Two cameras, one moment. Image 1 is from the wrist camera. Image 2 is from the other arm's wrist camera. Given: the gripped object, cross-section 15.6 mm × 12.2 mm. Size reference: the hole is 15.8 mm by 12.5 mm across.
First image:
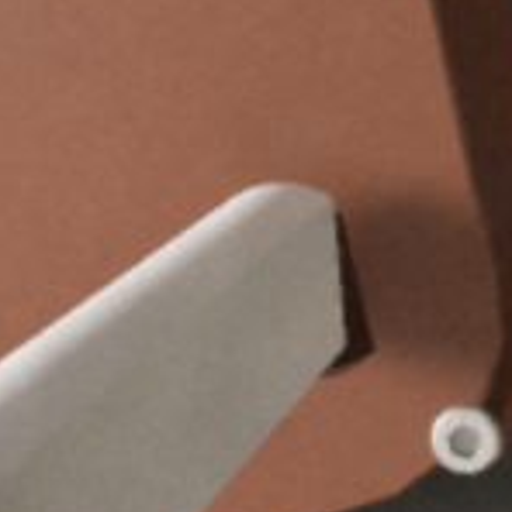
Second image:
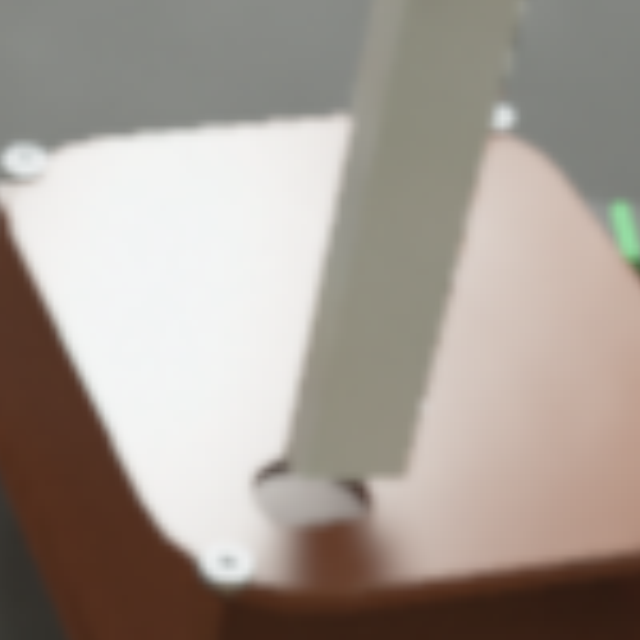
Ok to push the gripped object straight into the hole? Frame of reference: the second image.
Not yet. Twist the gripped object 9° anticlockwise, as seen from its tail end. Shift the gripped object 3.0 mm to the left and 1.2 mm nearer to the camera. Then guide it straight in.
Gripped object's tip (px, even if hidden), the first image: (290, 272)
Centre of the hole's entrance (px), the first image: (310, 293)
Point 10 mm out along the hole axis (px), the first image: (282, 320)
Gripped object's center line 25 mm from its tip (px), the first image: (208, 346)
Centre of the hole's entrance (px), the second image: (311, 495)
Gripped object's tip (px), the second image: (344, 460)
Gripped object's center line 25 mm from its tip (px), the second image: (381, 300)
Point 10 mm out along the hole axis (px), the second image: (325, 435)
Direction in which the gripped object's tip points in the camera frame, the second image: [-0.05, 0.78, 0.62]
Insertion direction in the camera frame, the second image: [-0.05, 0.78, 0.62]
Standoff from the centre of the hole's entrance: 5.8 mm
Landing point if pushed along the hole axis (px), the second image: (336, 495)
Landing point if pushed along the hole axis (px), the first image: (306, 257)
